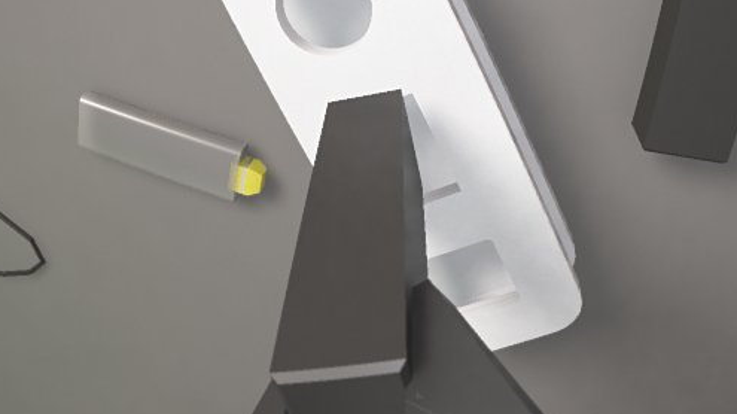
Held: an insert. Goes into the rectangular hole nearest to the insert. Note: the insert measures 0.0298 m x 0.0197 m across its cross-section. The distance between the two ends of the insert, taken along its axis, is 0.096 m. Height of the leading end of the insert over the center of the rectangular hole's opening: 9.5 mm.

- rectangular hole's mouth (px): [400, 157]
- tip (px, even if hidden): [376, 142]
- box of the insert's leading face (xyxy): [333, 91, 417, 189]
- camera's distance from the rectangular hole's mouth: 19.0 cm
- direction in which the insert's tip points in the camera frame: [0.02, -0.37, 0.93]
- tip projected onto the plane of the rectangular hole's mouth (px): [382, 128]

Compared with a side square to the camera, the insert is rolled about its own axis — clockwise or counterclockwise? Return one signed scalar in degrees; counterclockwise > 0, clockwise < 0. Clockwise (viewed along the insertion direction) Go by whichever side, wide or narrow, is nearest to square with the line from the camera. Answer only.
+15

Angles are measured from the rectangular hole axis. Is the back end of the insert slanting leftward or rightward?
It slants rightward.

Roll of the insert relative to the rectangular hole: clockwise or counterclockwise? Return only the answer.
clockwise

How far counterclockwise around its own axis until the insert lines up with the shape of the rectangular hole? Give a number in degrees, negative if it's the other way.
+15

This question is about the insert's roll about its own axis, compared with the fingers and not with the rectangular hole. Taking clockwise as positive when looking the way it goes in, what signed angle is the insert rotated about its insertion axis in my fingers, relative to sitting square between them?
26°

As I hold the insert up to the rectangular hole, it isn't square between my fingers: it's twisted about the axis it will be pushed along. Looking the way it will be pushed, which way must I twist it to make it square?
Counterclockwise

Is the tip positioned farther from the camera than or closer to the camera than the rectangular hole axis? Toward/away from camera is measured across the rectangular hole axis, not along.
closer

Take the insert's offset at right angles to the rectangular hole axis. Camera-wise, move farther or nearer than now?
Farther
